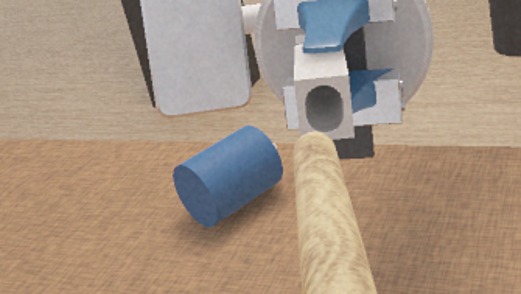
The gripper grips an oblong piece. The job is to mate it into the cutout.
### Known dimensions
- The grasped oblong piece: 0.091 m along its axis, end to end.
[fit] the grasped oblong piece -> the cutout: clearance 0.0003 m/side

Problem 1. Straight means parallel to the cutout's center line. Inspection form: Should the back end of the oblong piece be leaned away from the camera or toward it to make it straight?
The back end should be leaned 6° away from the camera.
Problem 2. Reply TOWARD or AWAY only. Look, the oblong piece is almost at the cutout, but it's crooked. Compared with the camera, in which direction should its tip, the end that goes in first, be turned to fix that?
TOWARD
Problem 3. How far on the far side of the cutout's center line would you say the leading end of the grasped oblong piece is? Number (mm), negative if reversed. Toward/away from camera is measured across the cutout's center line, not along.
-0.6
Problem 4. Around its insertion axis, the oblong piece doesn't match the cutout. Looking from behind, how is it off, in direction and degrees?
Clockwise by 6°
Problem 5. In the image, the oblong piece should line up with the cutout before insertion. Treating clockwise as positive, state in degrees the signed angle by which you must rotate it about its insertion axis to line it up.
-6°
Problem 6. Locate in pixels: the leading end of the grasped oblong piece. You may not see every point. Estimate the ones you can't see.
(314, 159)
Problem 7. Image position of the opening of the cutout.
(324, 109)
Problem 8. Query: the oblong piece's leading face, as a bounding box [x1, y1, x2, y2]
[293, 131, 335, 186]
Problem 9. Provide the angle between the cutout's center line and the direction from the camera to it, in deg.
19°
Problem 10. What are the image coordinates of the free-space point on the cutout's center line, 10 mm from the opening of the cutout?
(325, 121)
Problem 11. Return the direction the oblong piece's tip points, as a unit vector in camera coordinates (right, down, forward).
[-0.04, -0.16, 0.99]
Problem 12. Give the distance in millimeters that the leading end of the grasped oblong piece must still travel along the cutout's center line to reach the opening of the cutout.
36.8 mm
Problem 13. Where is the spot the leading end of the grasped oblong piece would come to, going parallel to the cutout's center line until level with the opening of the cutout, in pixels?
(312, 107)
